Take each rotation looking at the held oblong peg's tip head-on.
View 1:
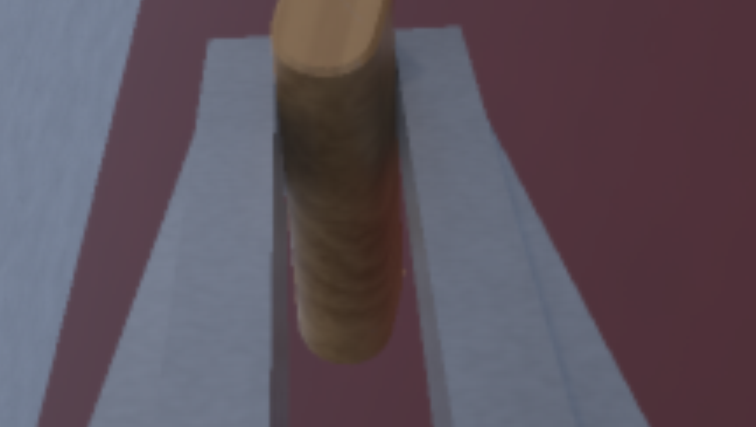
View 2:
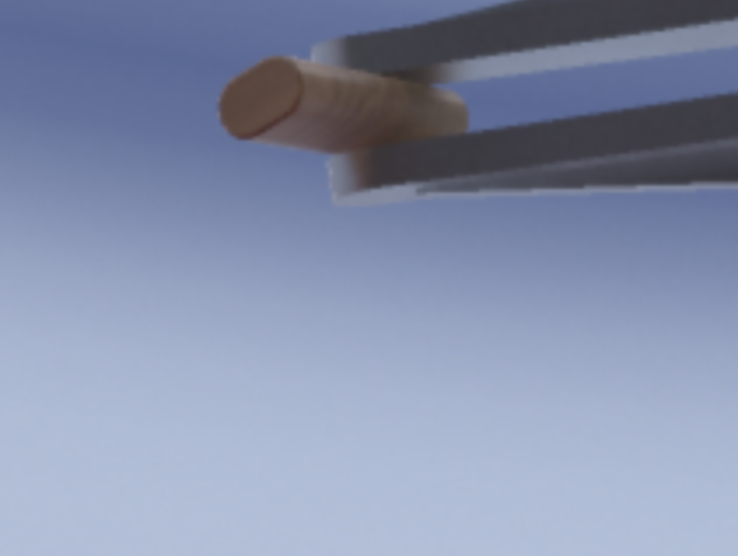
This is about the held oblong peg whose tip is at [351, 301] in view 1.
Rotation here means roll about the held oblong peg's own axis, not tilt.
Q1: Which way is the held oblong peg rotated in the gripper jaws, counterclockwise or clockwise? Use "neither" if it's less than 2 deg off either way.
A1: Counterclockwise
